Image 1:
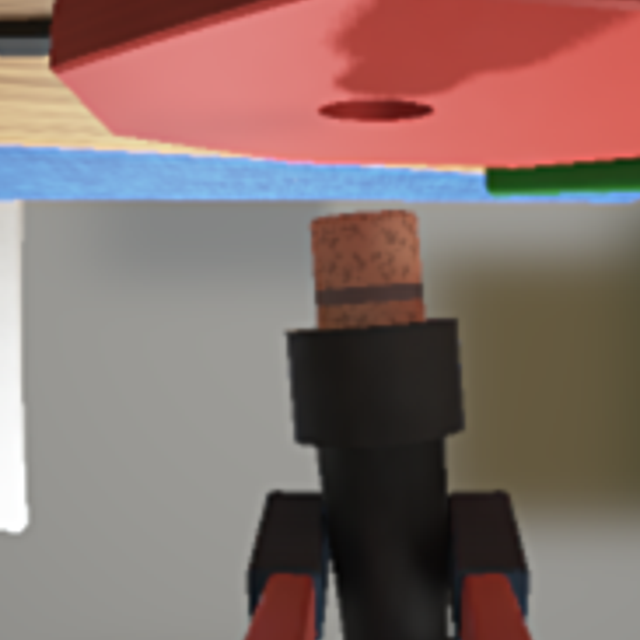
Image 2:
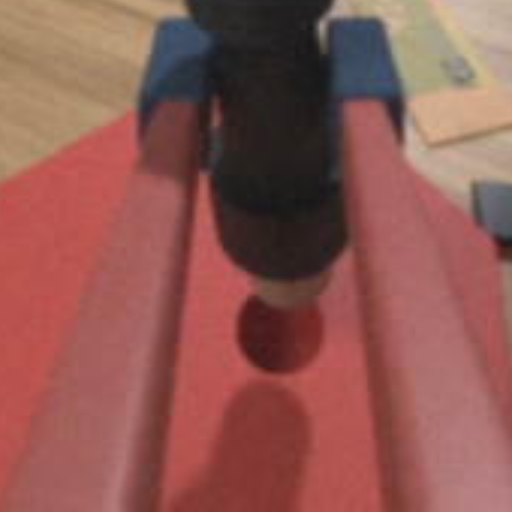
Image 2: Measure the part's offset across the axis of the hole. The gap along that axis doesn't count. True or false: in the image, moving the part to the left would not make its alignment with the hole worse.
True

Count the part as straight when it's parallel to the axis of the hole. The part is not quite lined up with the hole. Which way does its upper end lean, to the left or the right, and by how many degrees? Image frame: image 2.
To the left, 4°

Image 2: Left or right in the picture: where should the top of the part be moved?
Right

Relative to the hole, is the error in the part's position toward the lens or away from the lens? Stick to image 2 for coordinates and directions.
Away from the lens

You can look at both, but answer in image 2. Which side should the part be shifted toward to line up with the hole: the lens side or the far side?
the lens side
